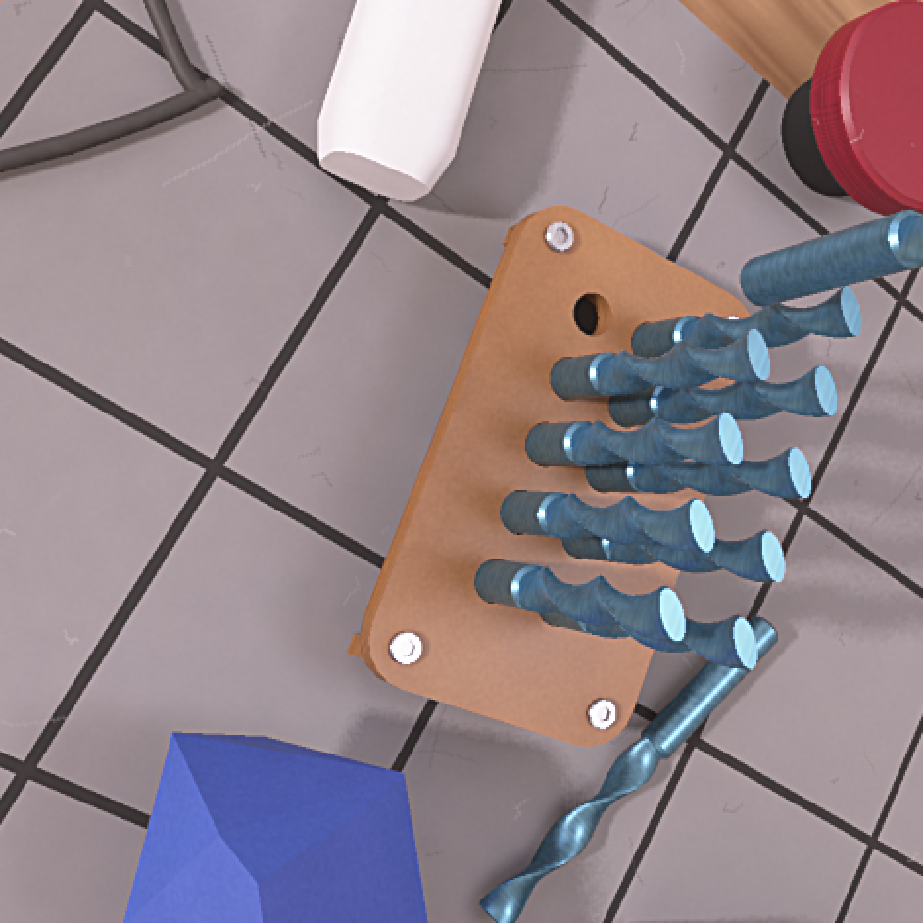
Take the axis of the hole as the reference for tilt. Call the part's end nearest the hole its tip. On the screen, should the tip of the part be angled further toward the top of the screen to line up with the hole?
Yes
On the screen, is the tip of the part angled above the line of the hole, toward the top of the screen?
No
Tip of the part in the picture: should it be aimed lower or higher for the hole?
higher
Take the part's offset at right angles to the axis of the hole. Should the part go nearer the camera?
Yes
